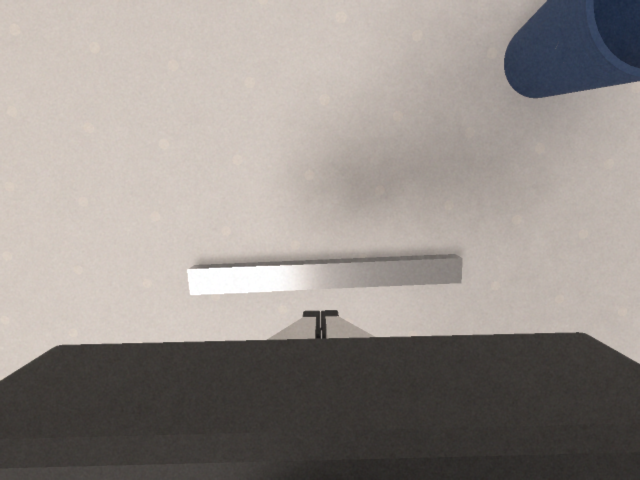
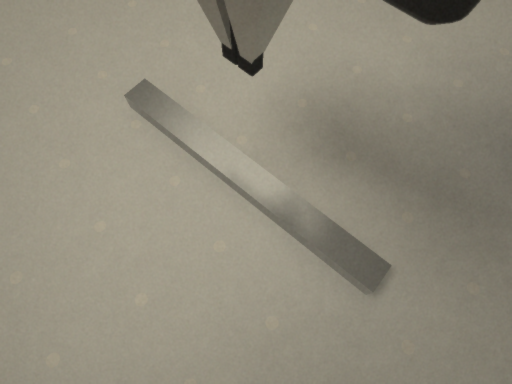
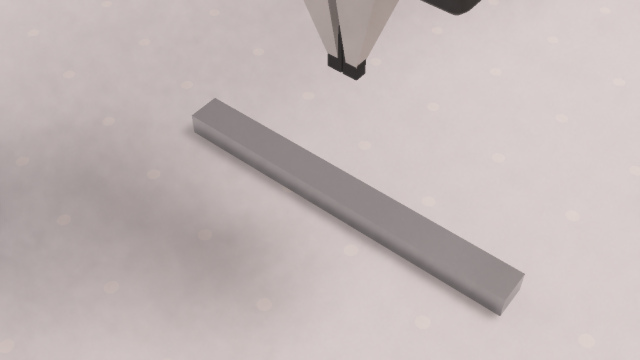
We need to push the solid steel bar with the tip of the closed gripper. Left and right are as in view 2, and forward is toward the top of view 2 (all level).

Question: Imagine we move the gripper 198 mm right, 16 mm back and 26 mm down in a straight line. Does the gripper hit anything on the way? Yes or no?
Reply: Yes
